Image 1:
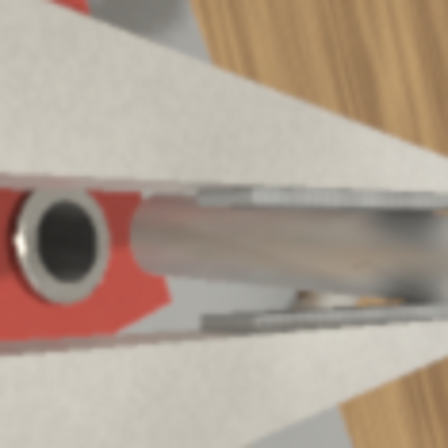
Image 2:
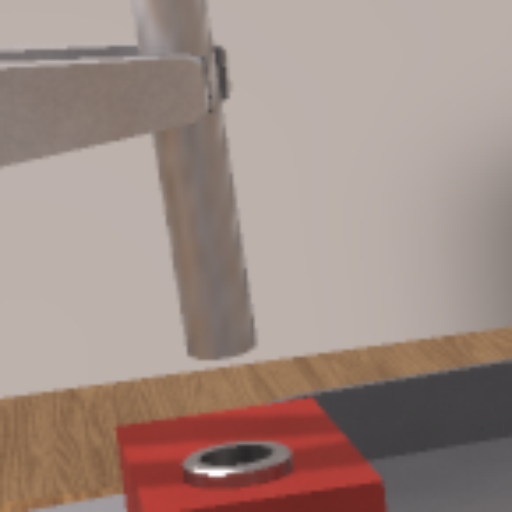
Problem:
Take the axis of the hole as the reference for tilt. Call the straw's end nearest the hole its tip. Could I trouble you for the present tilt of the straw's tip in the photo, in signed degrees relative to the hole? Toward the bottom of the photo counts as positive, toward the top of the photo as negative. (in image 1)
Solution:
-7.5°
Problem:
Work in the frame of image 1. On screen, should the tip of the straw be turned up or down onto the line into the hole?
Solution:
down
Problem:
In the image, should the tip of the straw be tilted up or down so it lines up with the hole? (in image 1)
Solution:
down
